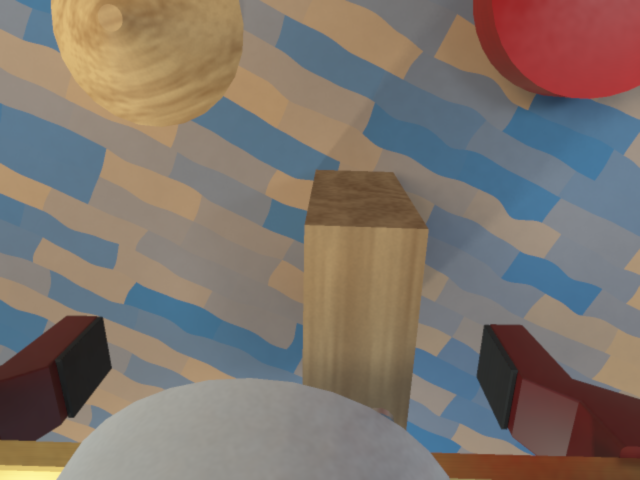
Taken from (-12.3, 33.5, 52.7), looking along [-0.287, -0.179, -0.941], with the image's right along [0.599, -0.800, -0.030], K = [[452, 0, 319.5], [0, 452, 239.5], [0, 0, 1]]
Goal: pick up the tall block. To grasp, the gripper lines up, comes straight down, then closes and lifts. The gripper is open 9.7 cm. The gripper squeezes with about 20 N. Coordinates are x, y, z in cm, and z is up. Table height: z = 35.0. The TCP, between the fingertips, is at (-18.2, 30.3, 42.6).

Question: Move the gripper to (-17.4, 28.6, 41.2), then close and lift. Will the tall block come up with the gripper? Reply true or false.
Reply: true

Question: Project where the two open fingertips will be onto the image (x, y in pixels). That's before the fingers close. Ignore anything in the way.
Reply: (195, 330) and (529, 337)

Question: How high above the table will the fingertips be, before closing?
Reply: 6.2 cm
